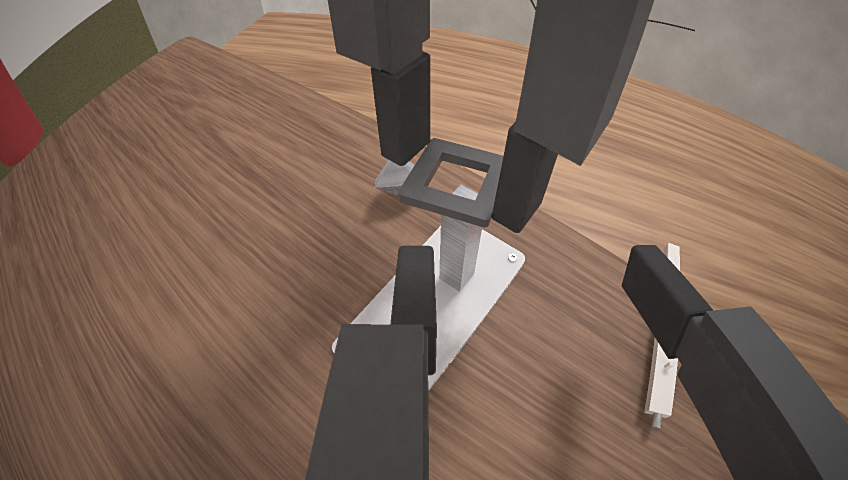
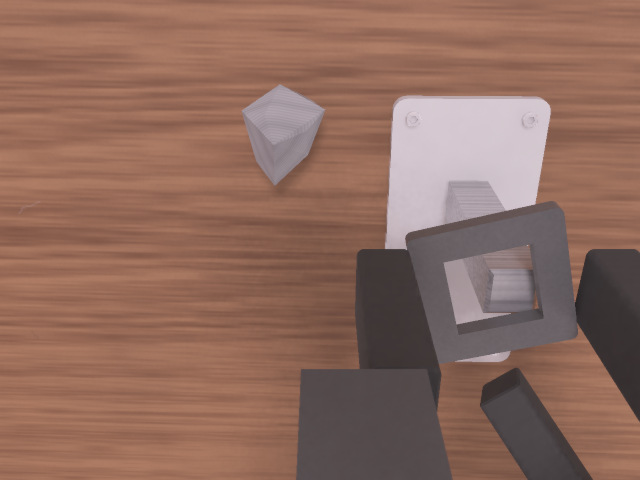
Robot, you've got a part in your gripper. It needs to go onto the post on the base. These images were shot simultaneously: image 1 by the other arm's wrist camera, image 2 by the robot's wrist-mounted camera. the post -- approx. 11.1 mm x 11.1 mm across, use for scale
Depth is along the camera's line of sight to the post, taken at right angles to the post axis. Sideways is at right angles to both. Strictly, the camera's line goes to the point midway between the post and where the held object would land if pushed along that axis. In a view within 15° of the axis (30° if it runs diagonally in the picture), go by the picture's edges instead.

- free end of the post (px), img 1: [464, 198]
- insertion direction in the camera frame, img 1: [0.02, 0.56, 0.83]
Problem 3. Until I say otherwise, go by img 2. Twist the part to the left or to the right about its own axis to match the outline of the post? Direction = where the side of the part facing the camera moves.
right
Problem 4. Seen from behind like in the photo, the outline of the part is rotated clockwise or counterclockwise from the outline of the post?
counterclockwise
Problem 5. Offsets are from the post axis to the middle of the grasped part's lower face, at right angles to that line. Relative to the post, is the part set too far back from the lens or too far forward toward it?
Too far forward toward the lens, 5.7 mm.
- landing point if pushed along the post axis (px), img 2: [489, 279]
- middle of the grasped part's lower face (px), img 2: [490, 281]
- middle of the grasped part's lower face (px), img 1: [457, 183]
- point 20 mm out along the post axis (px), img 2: [540, 350]
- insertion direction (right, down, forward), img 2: [0.02, -0.45, 0.89]
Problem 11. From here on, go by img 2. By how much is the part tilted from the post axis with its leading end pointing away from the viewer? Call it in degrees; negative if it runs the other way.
2
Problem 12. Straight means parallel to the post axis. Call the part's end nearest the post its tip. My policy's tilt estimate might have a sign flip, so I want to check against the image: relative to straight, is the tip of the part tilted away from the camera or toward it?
The tip is tilted away from the camera.
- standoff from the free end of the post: 0.9 mm
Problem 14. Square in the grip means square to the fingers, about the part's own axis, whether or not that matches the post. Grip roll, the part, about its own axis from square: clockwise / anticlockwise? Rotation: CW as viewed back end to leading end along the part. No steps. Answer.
anticlockwise
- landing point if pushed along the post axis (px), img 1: [457, 185]
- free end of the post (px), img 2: [513, 293]
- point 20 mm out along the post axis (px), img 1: [468, 155]
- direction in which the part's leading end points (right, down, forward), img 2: [0.05, -0.42, 0.91]
